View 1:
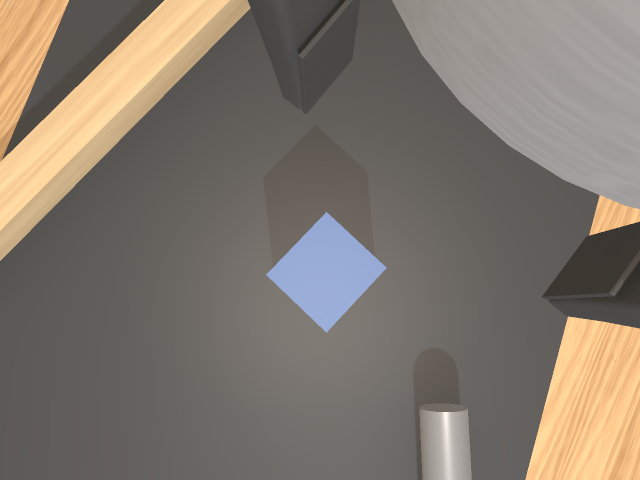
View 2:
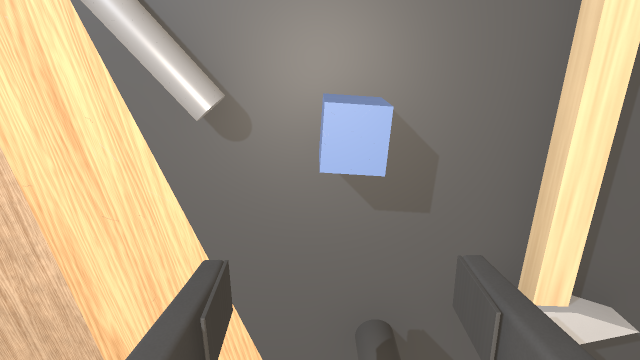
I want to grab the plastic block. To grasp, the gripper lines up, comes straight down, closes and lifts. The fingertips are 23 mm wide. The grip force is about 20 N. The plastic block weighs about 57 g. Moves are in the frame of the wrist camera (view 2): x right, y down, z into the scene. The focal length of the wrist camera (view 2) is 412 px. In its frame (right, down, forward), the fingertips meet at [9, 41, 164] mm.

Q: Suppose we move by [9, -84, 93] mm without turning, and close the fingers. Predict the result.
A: It's held firmly, and lifts cleanly.

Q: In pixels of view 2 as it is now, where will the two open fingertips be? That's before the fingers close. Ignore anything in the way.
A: [278, 111] and [421, 109]

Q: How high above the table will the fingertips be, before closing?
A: 9 mm
